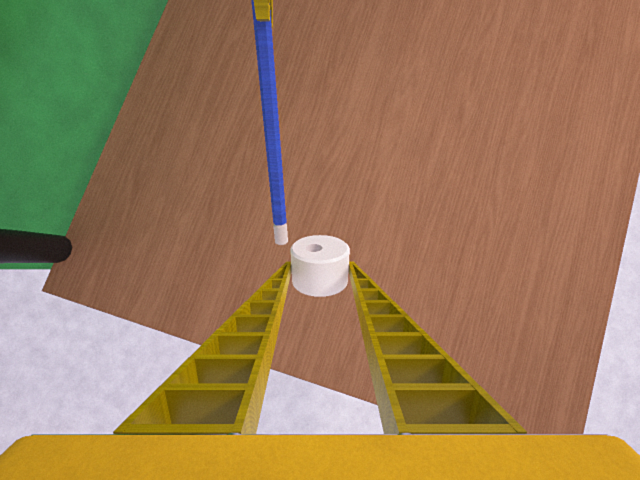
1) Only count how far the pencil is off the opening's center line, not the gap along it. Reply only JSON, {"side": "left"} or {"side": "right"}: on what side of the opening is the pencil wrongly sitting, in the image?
{"side": "left"}
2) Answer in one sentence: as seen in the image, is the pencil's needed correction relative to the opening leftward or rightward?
Its needed correction is rightward.
